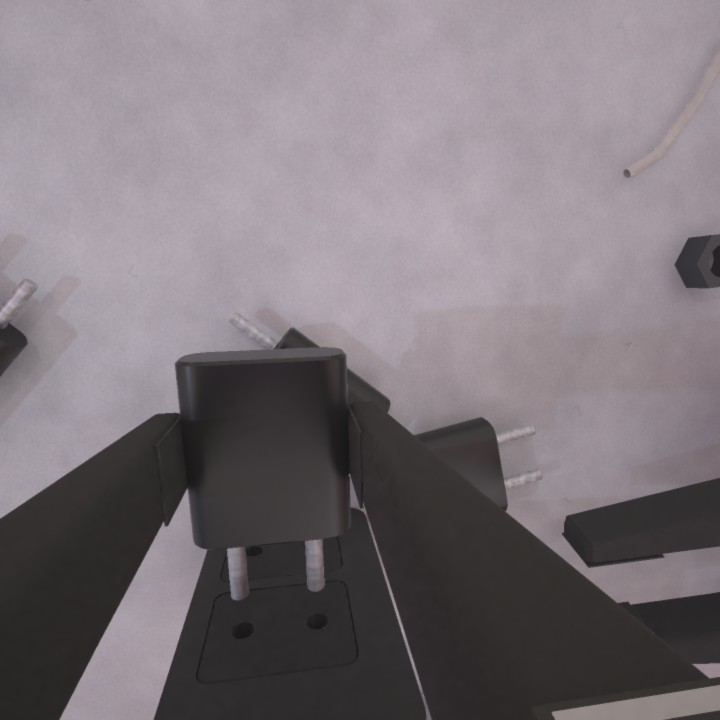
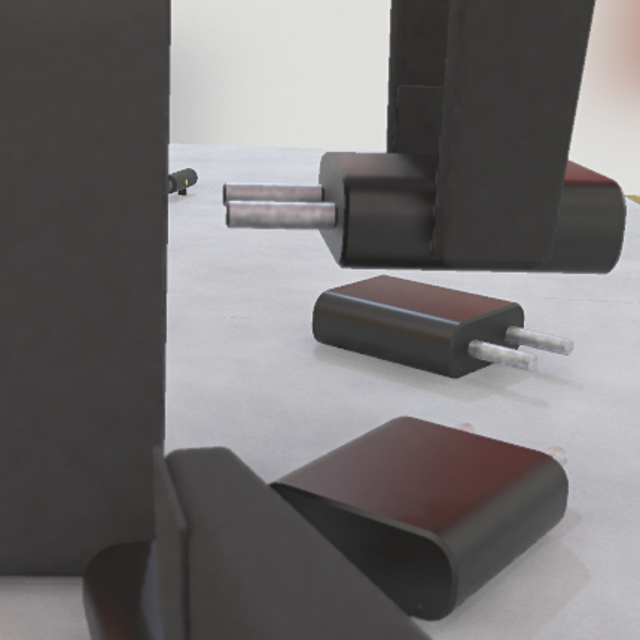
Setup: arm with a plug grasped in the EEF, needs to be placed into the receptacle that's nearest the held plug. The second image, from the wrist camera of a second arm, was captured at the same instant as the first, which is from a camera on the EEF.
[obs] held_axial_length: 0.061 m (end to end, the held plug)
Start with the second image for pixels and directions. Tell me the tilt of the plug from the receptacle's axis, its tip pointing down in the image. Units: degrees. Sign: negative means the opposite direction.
0
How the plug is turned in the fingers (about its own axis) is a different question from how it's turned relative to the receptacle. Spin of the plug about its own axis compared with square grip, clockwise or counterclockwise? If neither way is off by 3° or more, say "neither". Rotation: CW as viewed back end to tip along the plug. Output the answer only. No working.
neither
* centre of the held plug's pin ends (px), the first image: (278, 591)
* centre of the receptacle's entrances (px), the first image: (280, 624)
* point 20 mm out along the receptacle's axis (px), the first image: (276, 555)
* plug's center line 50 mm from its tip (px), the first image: (266, 401)
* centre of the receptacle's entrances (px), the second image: (166, 202)
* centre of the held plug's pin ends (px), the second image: (224, 204)
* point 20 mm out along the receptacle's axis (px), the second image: (285, 205)
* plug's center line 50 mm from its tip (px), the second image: (520, 210)
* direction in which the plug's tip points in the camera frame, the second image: [-1.00, -0.02, -0.03]
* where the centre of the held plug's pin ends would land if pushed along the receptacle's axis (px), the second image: (166, 202)
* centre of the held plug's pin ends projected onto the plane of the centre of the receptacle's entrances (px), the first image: (280, 624)
